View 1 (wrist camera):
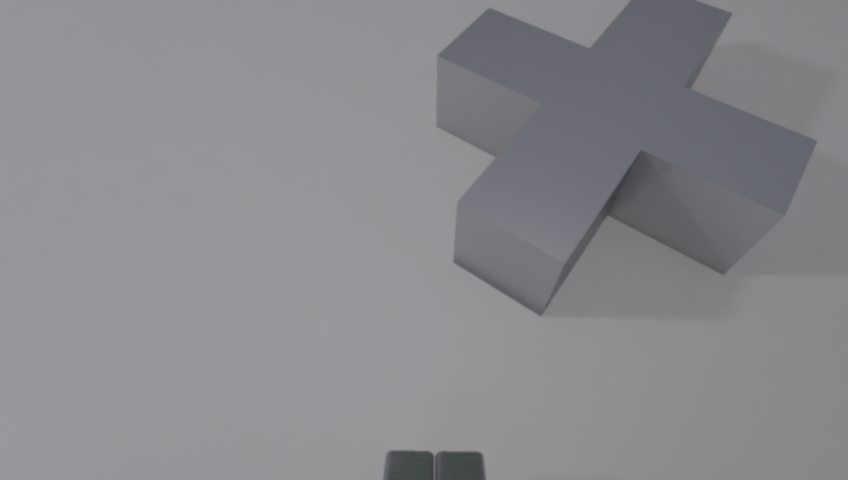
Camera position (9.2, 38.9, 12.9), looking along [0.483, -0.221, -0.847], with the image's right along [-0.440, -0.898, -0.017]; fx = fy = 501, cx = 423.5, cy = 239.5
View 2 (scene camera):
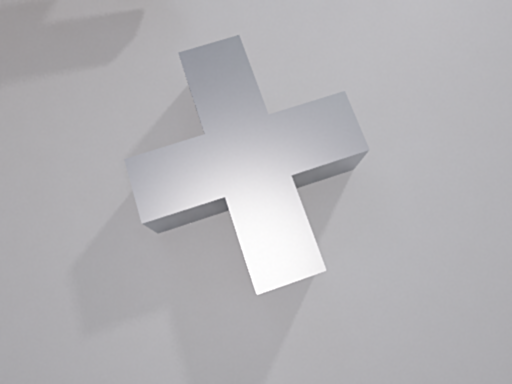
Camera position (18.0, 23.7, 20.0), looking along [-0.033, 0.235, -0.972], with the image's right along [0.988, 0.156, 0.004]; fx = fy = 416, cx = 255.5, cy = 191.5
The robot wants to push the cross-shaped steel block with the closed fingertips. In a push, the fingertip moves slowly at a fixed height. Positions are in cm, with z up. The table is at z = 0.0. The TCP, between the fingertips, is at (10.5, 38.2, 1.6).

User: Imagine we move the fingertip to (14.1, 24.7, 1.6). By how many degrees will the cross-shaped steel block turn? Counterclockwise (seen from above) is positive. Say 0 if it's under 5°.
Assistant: 40

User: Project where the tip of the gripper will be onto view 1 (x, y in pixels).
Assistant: (779, 137)
